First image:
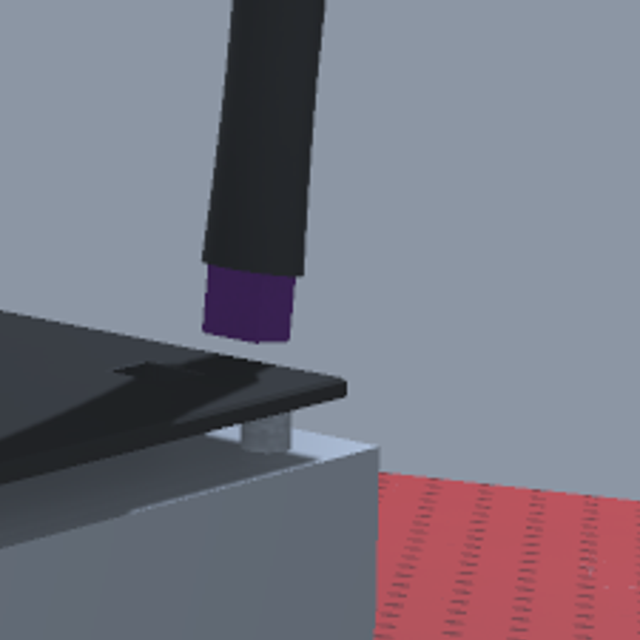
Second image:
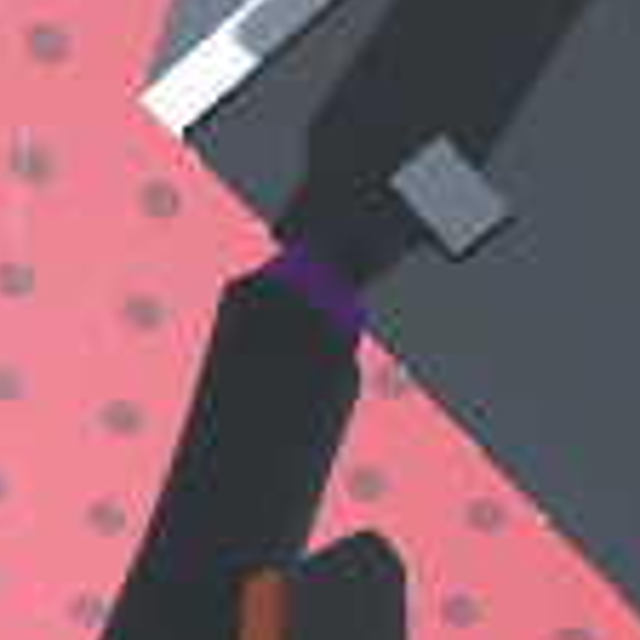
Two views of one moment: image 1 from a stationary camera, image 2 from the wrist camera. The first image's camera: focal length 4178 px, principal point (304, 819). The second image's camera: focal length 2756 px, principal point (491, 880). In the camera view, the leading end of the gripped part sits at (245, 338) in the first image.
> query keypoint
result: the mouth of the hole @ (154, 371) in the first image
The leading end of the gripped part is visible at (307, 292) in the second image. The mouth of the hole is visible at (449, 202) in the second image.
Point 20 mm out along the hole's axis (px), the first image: (155, 167)
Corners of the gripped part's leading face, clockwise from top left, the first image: (201, 333), (235, 332), (289, 343), (255, 343)
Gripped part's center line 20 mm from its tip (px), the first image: (265, 135)
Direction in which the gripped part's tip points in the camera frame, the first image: [-0.10, 0.97, 0.22]
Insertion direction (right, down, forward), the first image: [-0.01, 0.95, 0.32]
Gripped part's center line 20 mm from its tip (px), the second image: (256, 452)
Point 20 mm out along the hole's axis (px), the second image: (441, 332)
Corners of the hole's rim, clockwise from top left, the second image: (381, 186), (442, 136), (516, 218), (456, 266)
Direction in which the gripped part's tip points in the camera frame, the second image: [0.11, -0.67, 0.74]
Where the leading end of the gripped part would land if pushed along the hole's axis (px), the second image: (309, 280)
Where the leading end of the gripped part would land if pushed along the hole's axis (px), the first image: (245, 357)
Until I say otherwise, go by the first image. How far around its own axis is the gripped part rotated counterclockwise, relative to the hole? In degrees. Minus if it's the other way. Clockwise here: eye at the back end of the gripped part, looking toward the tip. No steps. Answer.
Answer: -1
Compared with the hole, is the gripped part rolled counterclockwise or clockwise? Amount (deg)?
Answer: 1° clockwise
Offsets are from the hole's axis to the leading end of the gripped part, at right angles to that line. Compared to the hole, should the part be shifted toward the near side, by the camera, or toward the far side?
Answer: Toward the near side, 7.1 mm.
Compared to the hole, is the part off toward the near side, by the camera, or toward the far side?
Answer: Toward the far side, 7.1 mm.
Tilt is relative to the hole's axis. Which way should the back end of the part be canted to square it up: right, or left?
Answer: It should be canted left.
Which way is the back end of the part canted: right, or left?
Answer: It's canted right.
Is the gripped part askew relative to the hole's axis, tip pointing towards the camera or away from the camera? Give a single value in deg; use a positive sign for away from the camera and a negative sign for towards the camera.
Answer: -6
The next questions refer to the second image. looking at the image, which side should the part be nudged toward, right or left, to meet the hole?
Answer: right
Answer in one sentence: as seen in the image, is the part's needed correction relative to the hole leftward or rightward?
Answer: Its needed correction is rightward.
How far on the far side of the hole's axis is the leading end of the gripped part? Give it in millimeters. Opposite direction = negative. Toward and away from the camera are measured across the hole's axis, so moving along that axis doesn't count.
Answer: 6.9
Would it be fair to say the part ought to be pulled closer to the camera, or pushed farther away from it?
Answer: pulled
